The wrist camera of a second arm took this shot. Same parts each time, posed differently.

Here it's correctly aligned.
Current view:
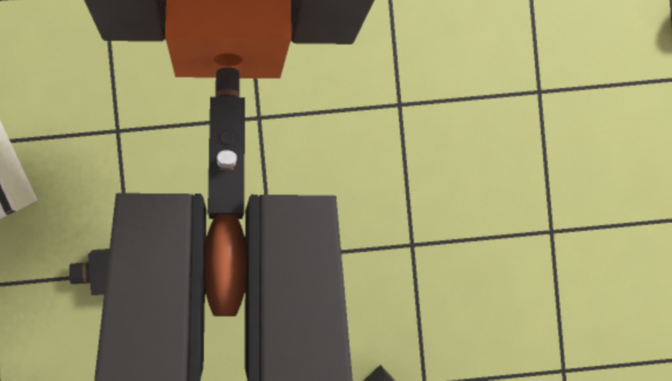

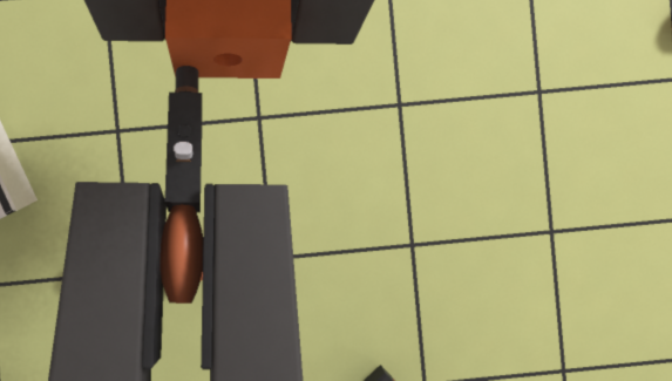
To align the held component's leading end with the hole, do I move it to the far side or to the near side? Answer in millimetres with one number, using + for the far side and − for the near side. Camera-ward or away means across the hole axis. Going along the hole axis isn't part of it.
-4
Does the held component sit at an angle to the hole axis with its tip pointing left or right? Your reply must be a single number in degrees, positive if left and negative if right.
0.1
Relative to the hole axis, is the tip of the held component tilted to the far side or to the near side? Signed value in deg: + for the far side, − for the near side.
2.6
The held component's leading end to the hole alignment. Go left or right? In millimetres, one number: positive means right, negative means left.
6
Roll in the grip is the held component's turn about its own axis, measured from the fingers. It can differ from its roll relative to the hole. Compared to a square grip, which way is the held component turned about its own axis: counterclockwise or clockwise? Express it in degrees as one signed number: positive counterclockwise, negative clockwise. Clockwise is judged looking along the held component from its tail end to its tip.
0.0
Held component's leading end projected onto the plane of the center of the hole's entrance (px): [187, 68]
